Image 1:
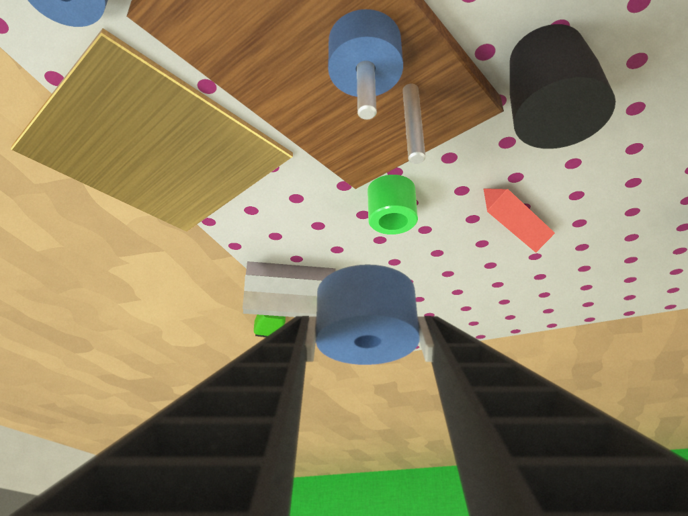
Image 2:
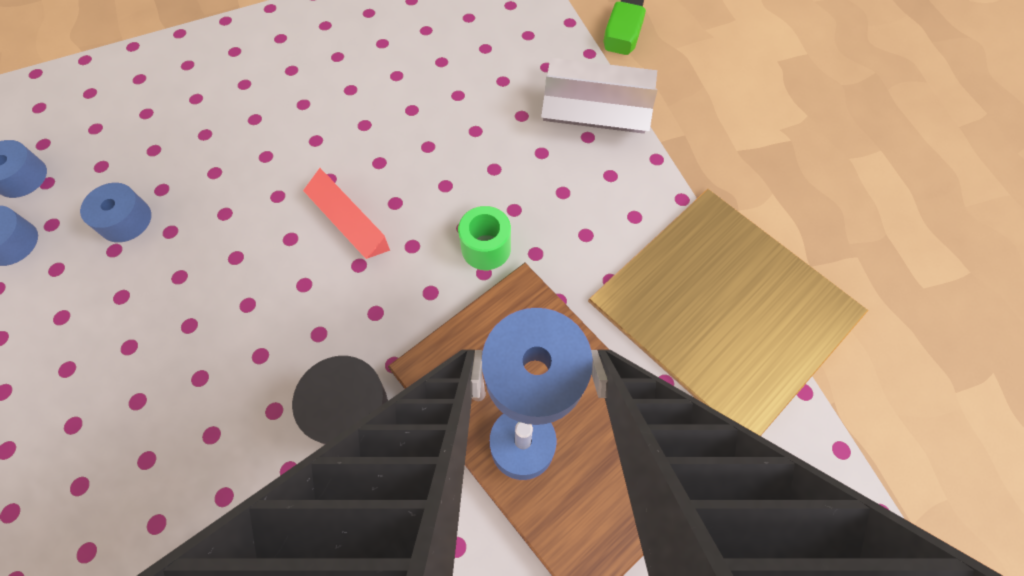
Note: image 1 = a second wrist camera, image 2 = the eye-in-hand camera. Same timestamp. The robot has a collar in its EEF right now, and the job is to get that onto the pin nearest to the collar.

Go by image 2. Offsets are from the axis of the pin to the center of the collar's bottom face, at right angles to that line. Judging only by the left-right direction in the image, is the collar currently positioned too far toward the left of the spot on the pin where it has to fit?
No
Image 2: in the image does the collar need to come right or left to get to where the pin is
left
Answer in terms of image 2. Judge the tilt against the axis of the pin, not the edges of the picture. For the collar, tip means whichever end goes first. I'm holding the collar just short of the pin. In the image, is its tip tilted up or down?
Up
